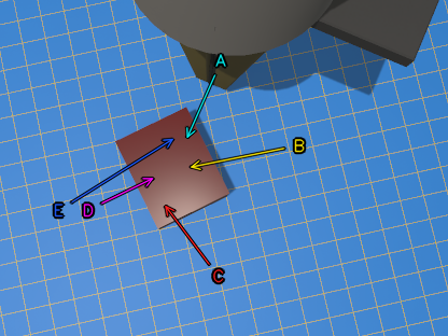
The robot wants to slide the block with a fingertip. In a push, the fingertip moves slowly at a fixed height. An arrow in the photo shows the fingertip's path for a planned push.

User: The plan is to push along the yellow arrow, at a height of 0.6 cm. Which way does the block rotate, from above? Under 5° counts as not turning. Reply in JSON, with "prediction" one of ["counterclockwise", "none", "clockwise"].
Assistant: {"prediction": "none"}
